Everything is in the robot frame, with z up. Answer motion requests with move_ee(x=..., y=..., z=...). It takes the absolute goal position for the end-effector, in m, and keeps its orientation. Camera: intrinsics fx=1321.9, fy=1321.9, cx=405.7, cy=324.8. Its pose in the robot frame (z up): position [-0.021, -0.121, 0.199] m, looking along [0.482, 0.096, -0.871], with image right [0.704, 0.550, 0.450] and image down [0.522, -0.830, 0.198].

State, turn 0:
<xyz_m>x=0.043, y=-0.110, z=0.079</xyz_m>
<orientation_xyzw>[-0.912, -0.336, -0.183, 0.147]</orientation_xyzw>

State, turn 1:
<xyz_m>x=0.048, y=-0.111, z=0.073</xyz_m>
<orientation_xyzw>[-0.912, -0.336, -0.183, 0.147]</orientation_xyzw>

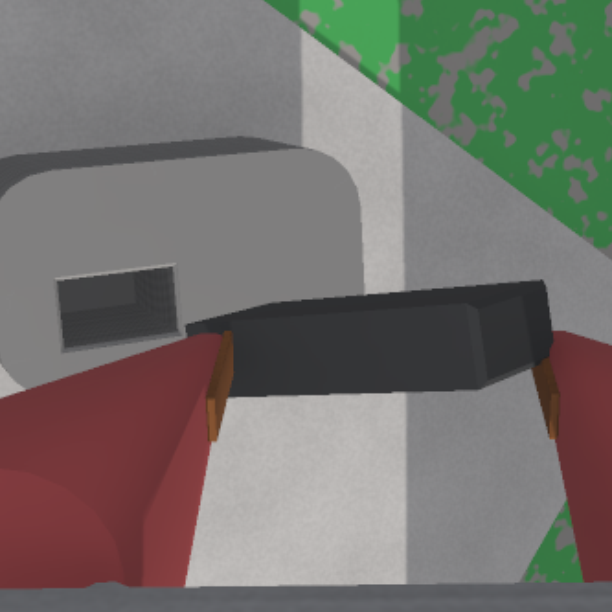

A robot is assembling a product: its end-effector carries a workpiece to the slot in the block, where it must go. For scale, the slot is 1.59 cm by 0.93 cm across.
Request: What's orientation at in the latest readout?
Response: [-0.912, -0.336, -0.183, 0.147]

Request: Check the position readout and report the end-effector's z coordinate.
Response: 0.073 m

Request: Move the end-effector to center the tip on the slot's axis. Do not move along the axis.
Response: move_ee(x=0.045, y=-0.114, z=0.073)

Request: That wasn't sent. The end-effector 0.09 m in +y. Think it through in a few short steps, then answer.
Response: Now at x=0.048, y=-0.111, z=0.073
Move by x=0.000, y=0.090, z=0.000
x: 0.048 + 0.000 = 0.048
y: -0.111 + 0.090 = -0.021
z: 0.073 + 0.000 = 0.073
=> move_ee(x=0.048, y=-0.021, z=0.073)

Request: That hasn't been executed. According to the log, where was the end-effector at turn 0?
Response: x=0.043, y=-0.110, z=0.079
